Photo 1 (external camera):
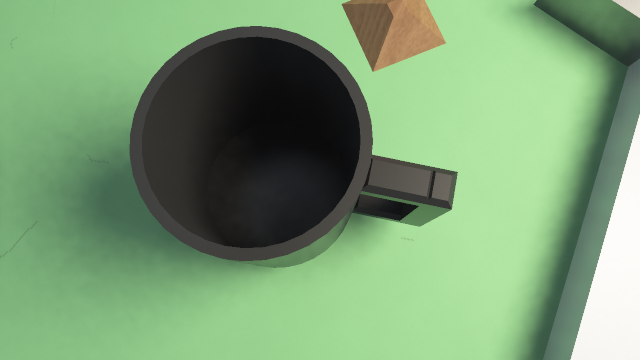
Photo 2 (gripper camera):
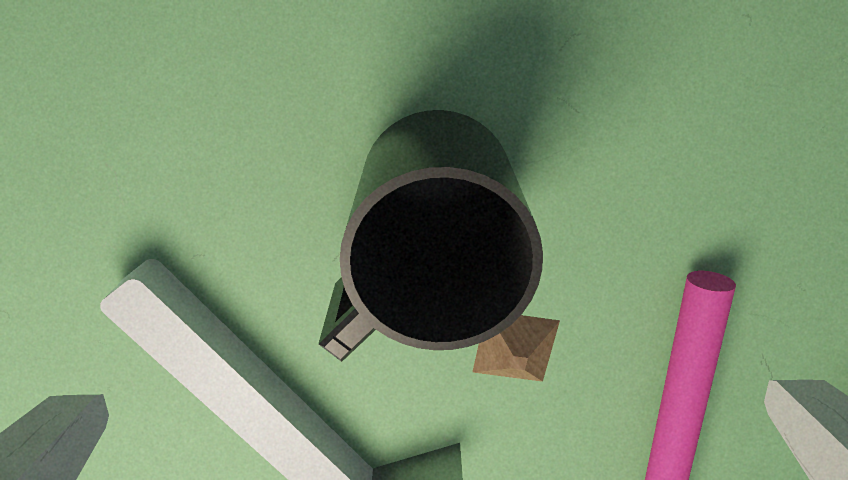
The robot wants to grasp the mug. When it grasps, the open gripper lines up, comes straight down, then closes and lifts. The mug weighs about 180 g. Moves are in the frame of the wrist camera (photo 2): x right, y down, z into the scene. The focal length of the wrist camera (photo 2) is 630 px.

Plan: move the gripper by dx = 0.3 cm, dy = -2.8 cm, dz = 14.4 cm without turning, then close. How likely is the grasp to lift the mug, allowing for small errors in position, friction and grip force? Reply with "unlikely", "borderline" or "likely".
likely

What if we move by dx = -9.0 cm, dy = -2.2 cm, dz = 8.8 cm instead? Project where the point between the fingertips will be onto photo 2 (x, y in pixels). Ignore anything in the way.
(113, 244)

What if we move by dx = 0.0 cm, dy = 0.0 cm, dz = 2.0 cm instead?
(432, 369)
